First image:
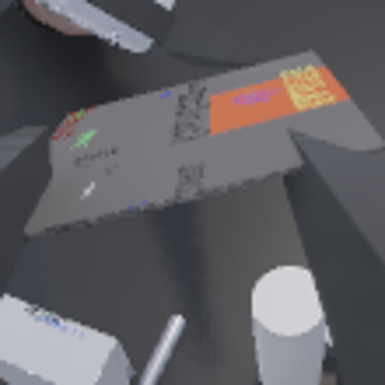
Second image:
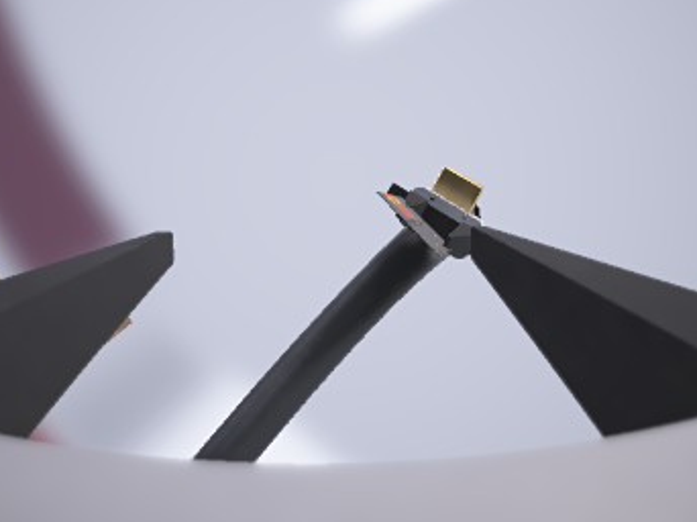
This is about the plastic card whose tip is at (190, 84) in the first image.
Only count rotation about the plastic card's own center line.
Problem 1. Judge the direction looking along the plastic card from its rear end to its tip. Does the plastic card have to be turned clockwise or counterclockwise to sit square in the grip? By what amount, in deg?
clockwise, 14 deg
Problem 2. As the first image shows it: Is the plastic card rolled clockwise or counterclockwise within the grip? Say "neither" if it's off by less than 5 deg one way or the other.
counterclockwise
